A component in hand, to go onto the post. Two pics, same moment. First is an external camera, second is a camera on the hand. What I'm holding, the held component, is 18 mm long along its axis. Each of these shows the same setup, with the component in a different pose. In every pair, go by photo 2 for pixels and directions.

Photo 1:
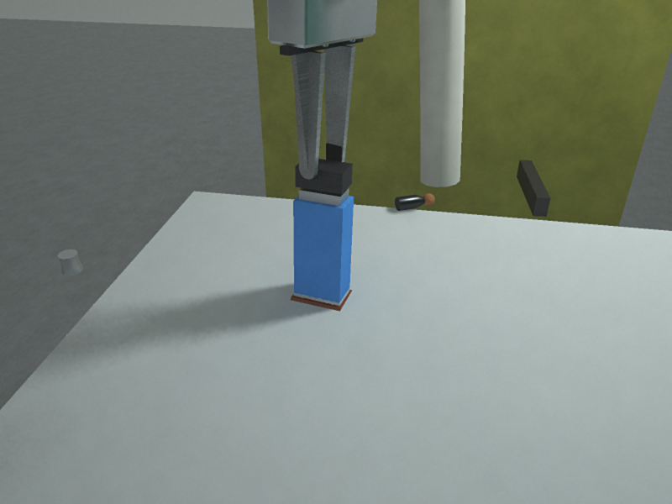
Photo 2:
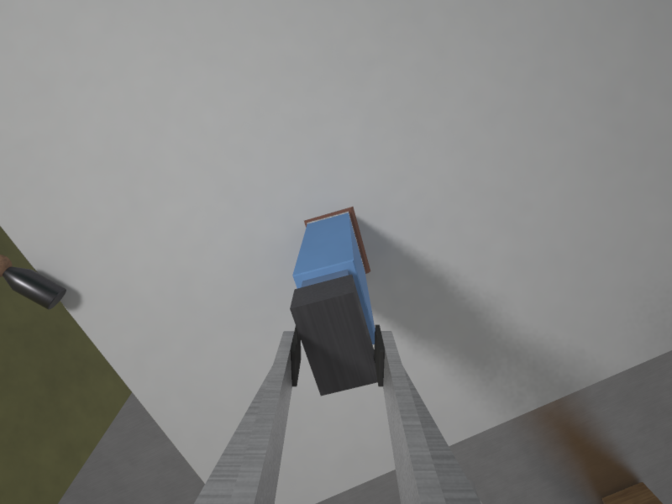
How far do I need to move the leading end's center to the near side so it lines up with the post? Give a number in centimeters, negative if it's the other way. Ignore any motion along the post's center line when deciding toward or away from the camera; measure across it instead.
0.0
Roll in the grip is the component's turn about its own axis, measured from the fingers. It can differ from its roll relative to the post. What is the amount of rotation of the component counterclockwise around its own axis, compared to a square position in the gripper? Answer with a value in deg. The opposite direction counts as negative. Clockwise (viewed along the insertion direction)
16
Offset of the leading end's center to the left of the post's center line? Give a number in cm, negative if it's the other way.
0.0
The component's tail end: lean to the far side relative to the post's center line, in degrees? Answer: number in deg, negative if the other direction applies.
0
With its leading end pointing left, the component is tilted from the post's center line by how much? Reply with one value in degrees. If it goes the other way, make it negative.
0
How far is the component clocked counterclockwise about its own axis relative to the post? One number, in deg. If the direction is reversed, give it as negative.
0

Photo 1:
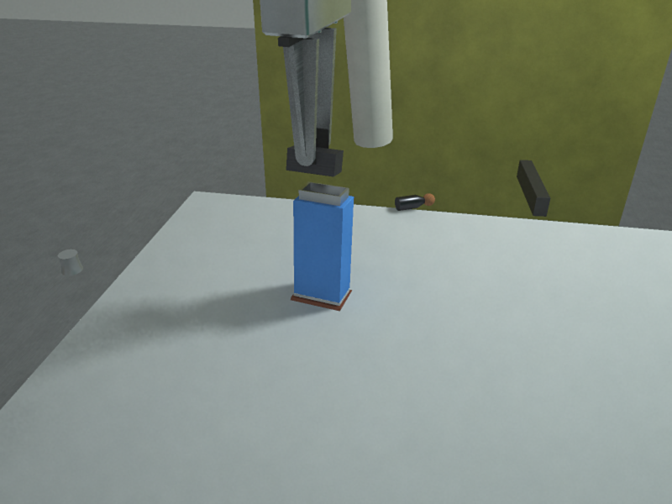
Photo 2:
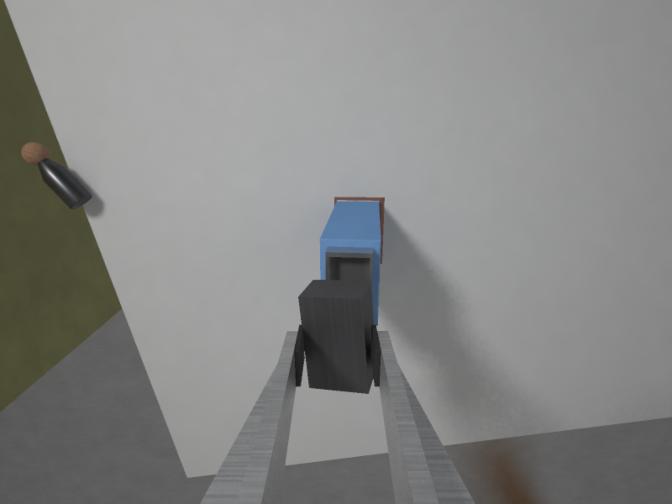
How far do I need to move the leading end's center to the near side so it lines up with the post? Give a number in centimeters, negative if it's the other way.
0.9
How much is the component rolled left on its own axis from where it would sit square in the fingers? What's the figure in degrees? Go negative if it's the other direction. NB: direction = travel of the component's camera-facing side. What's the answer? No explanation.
5
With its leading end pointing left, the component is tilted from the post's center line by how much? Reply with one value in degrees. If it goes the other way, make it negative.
-10
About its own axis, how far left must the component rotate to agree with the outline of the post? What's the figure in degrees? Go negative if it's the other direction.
-5

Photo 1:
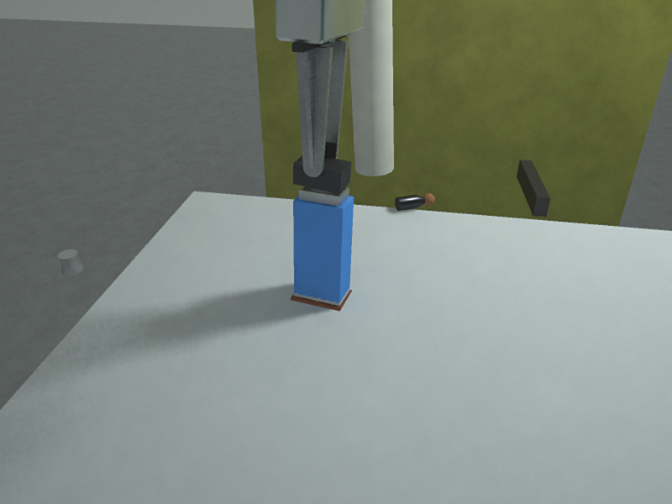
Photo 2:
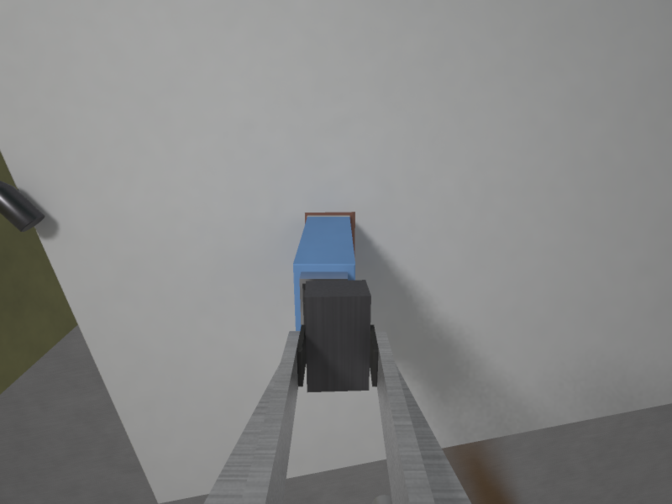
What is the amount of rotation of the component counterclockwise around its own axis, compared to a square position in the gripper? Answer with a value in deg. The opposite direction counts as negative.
0
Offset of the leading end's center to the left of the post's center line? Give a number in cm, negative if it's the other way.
-0.5
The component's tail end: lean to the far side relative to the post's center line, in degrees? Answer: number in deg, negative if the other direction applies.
-3
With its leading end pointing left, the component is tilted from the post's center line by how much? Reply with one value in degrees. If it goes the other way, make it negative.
3
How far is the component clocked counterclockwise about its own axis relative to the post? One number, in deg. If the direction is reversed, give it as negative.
0

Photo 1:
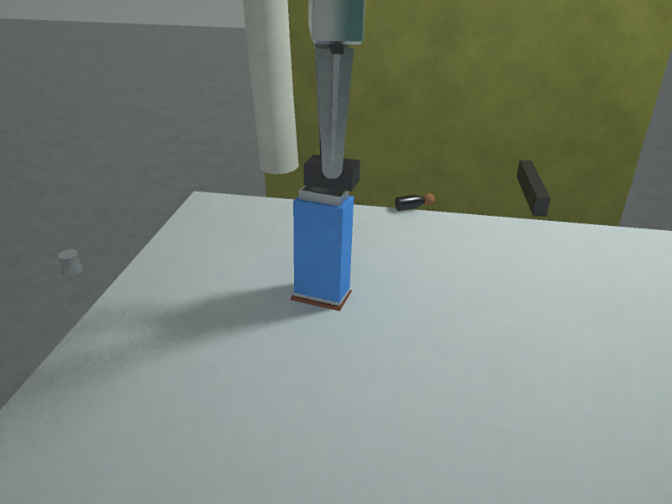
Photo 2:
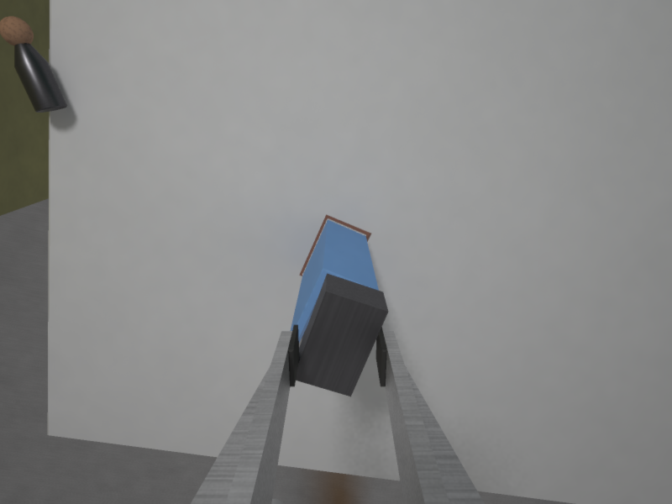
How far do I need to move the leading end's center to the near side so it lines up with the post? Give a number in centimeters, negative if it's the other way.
-0.6
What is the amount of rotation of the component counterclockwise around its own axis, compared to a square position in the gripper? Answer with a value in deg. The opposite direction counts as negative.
-20
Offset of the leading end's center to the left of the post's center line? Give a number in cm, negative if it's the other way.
-0.3
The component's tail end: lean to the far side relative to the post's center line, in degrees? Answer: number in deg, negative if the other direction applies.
0
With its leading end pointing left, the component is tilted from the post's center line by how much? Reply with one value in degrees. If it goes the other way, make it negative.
0
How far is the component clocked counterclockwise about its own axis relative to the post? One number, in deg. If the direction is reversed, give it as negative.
4

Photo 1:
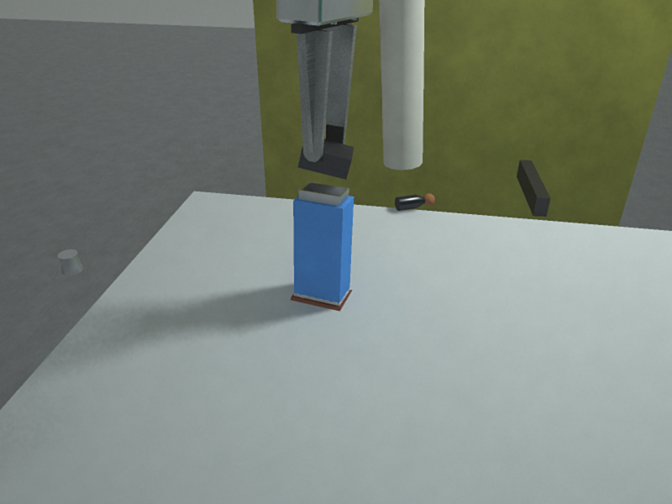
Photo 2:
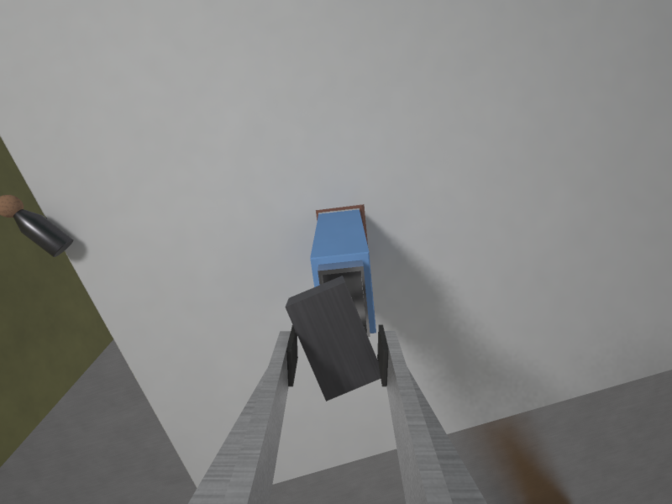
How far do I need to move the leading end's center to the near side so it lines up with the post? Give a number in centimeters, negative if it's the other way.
0.3
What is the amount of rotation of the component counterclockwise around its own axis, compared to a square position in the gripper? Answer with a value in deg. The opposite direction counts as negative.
22
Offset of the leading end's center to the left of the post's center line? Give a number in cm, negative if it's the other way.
0.5
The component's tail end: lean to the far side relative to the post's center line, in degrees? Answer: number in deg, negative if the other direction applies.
-14
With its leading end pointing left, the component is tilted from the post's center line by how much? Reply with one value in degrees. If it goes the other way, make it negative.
3
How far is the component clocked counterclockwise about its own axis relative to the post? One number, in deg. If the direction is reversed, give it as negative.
16

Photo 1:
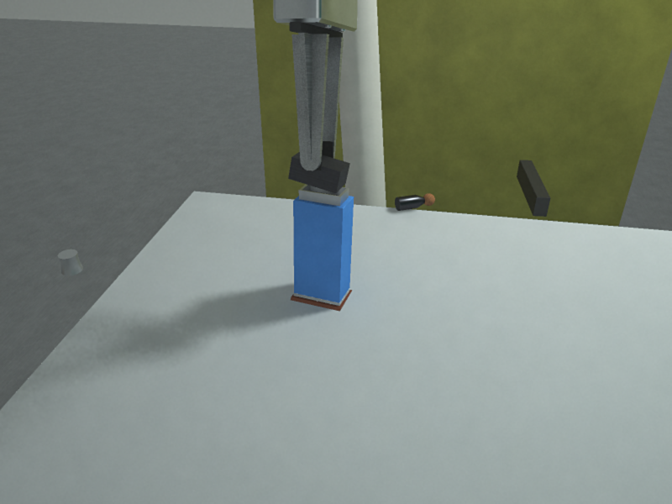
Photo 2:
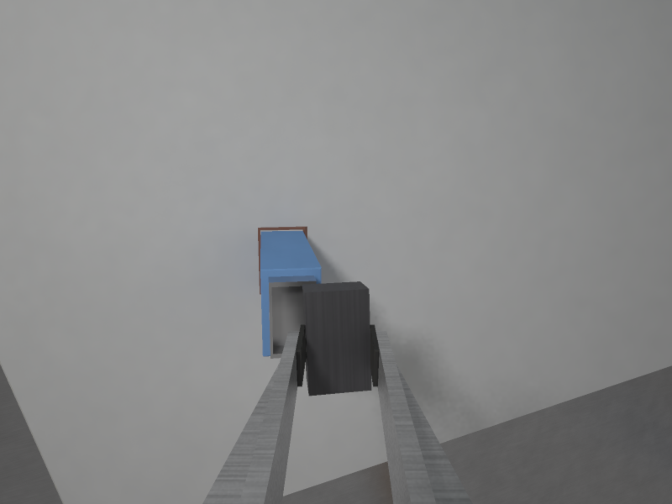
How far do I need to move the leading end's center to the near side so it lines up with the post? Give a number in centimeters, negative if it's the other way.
0.4
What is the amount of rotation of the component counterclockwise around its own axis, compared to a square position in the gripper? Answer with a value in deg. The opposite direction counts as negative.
2
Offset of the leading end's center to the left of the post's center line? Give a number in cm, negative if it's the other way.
-1.6
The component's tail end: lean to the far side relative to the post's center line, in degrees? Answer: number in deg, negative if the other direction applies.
-9
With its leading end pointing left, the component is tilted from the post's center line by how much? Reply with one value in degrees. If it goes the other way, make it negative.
0
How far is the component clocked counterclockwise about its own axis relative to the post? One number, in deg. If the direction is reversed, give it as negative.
2
